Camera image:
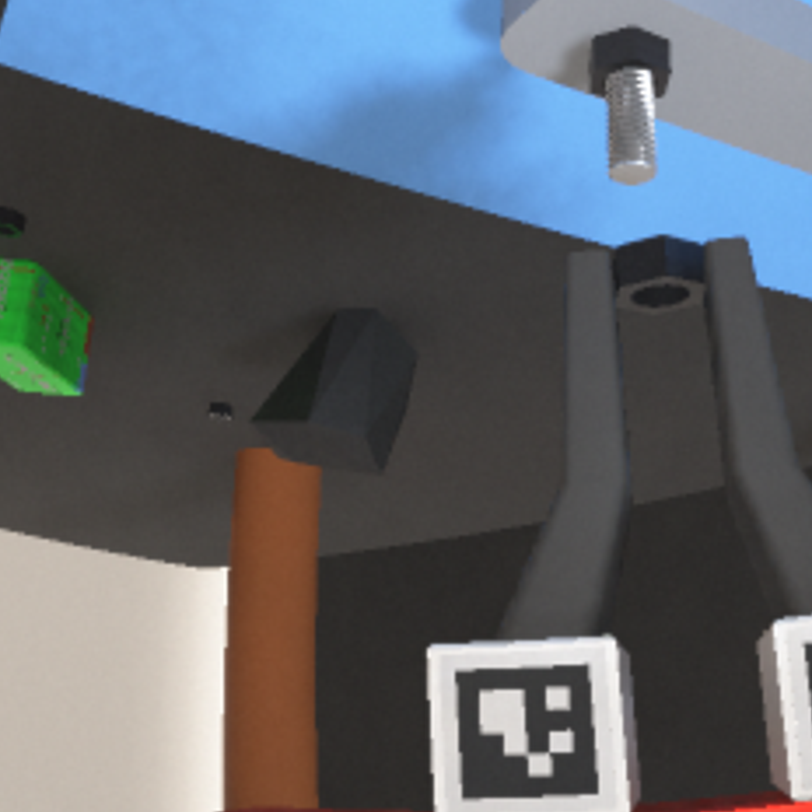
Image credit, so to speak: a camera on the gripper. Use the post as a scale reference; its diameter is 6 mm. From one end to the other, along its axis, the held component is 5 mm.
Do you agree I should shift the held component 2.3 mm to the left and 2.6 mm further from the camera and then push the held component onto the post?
Not yet. Tilt the held component's back end 2.9° to the left, pivoting on its leading end. Then make that move, and slide it straight on.
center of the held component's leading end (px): [656, 253]
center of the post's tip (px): [632, 174]
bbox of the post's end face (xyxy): [608, 163, 657, 185]
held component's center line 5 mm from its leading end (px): [660, 295]
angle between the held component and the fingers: 0.0°
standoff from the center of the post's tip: 11.4 mm
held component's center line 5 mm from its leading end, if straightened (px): [658, 295]
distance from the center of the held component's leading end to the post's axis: 3.5 mm
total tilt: 3.0°
